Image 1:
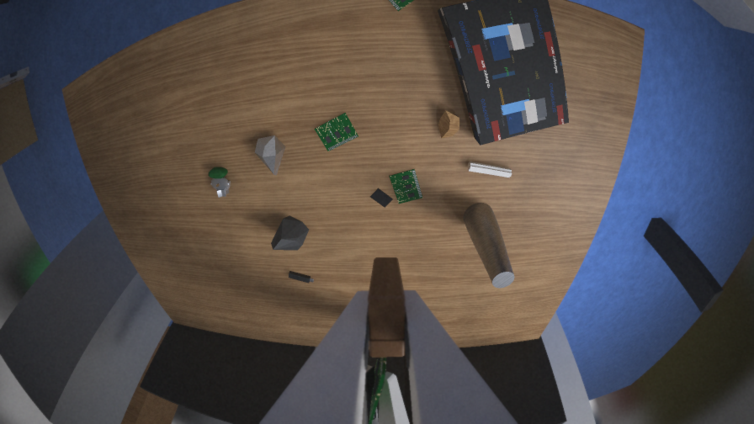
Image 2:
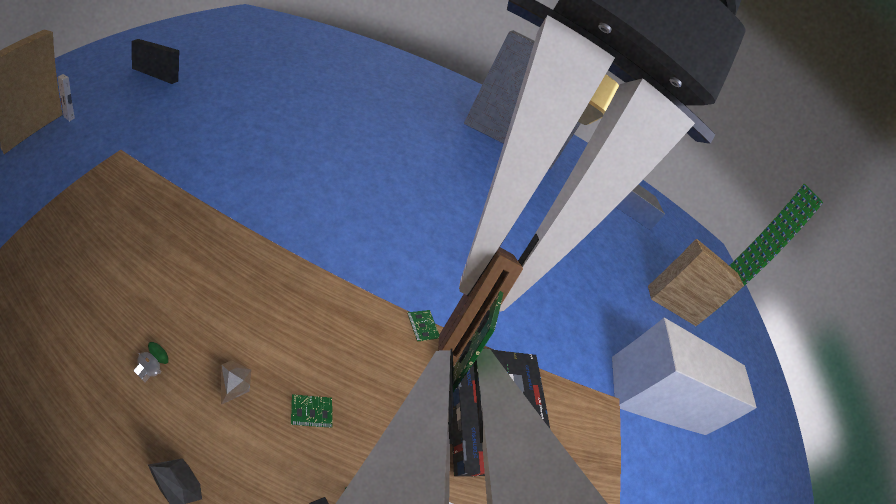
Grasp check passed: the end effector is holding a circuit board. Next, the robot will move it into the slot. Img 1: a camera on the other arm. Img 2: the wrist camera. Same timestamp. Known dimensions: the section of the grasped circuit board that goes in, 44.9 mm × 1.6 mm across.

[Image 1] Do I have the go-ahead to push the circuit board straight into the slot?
Not yet. Tilt the circuit board's back end 11° right and 5° toward the camera, pivoting on its leading end. Move the circuit board 1 mm right and 4 mm toward the camera. Then push it straight in.
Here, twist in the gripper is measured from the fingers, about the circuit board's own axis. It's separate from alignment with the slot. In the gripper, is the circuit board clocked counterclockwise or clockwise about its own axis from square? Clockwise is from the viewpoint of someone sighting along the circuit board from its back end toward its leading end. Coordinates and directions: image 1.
Clockwise
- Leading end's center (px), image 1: [385, 344]
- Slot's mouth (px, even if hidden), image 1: [386, 323]
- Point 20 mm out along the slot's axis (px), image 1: [387, 360]
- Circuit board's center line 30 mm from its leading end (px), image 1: [375, 387]
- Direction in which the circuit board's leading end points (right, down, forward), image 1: [0.17, -0.97, -0.16]
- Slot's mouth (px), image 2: [478, 315]
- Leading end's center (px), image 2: [474, 337]
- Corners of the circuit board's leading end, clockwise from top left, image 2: [499, 291], [503, 293], [451, 376], [447, 374]
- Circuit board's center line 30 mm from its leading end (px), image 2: [459, 376]
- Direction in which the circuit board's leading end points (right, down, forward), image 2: [0.23, -0.20, 0.95]
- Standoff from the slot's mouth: 14 mm
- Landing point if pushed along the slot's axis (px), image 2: [472, 323]
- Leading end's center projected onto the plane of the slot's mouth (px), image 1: [385, 319]
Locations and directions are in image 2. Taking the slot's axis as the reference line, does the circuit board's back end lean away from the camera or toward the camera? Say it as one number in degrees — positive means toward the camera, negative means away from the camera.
+3
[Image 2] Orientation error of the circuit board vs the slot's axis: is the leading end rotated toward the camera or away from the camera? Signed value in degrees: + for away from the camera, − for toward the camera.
+3
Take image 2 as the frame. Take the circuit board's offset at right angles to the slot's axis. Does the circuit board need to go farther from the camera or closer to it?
Closer to the camera, by 3 mm.
